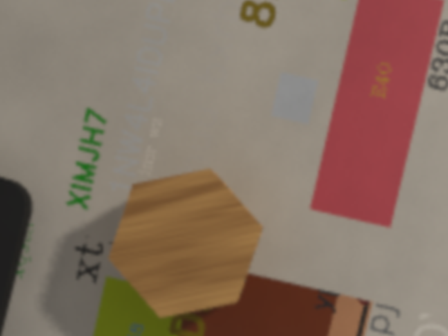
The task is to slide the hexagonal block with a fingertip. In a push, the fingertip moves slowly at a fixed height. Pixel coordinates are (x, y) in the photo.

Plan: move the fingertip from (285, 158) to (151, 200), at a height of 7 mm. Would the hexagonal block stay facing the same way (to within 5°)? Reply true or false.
false

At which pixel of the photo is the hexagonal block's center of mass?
(190, 242)

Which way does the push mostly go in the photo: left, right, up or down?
left
